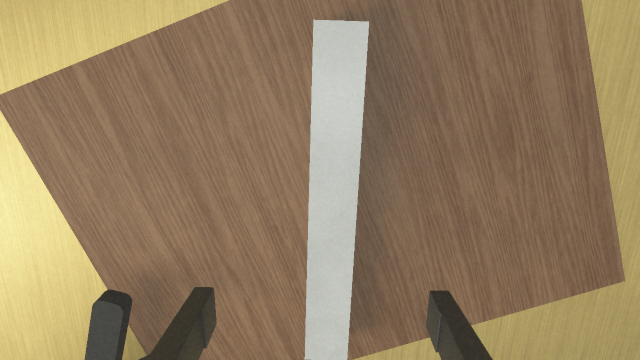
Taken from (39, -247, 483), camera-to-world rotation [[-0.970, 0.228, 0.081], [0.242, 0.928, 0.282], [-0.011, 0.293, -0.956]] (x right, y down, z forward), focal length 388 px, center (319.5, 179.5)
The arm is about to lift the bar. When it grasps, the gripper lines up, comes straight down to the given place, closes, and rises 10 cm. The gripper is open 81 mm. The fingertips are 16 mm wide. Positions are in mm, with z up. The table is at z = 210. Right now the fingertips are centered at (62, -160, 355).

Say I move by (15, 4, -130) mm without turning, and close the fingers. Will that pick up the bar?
Yes

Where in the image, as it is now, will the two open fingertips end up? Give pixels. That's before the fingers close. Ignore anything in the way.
(246, 204) and (361, 206)

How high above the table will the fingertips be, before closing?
15 mm

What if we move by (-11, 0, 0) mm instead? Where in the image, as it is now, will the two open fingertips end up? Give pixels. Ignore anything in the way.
(242, 299) and (455, 303)

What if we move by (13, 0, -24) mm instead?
(203, 278) and (385, 281)

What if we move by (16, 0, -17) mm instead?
(191, 288) and (380, 291)
